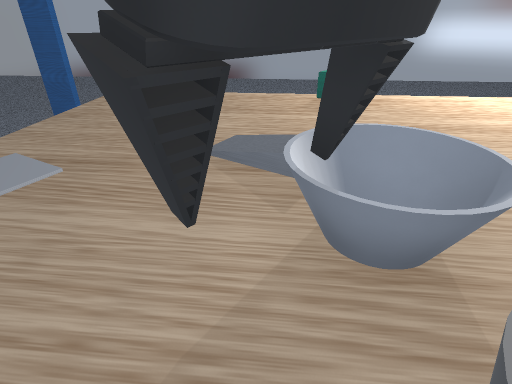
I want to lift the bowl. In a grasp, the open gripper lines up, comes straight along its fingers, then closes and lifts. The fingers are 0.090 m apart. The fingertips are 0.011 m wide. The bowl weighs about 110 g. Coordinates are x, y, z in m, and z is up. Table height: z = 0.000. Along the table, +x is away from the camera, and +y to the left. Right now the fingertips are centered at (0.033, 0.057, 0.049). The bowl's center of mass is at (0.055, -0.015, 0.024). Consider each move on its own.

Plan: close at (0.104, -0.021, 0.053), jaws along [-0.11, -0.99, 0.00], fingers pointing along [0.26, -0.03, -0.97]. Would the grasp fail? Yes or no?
Yes

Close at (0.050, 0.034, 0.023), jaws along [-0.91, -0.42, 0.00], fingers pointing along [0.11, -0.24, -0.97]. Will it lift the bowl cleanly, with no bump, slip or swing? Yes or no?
No

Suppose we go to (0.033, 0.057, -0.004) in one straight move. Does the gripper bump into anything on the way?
Yes
